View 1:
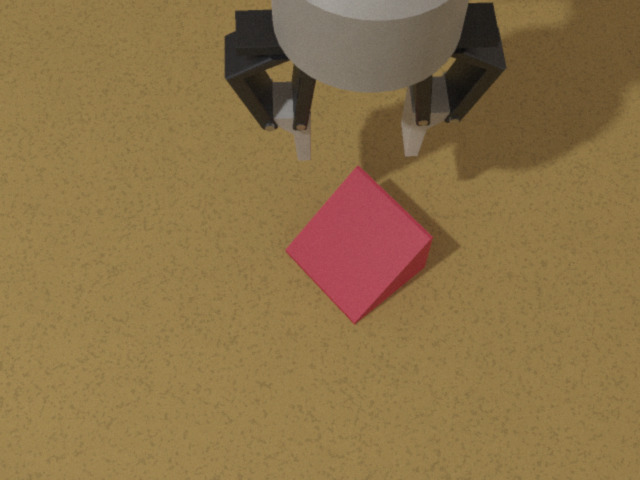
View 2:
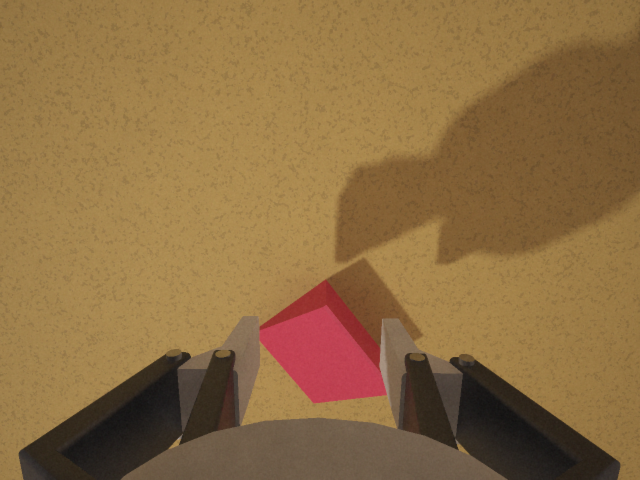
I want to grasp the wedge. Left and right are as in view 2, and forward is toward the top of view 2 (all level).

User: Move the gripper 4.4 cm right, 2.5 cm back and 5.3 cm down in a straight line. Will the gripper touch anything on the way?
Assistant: Yes.
